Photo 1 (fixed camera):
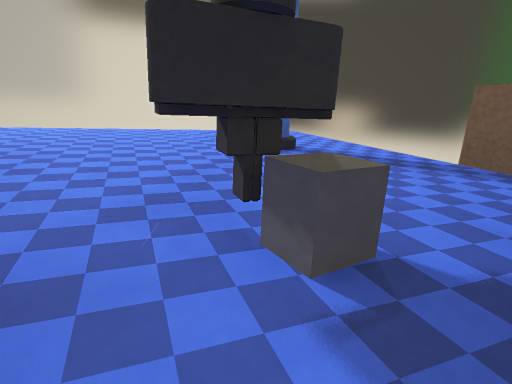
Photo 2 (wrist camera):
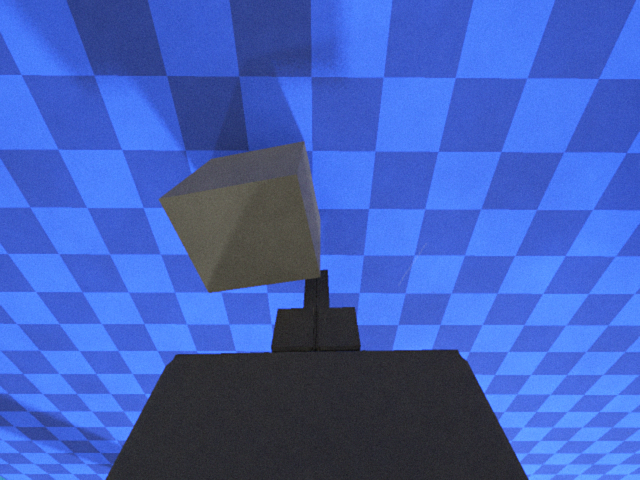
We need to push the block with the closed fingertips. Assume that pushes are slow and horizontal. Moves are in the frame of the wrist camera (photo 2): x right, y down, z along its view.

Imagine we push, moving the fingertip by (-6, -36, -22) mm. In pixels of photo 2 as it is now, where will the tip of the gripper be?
(303, 211)

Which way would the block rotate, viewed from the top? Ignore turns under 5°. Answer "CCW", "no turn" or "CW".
CCW

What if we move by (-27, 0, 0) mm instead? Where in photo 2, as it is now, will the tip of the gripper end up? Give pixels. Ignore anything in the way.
(267, 281)
